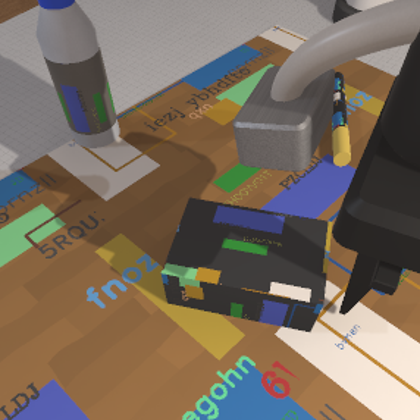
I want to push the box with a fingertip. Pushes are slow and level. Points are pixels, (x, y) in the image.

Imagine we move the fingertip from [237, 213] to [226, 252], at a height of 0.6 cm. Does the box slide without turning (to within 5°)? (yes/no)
no

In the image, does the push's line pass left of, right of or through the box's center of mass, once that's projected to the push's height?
Left of it

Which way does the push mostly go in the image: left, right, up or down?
down
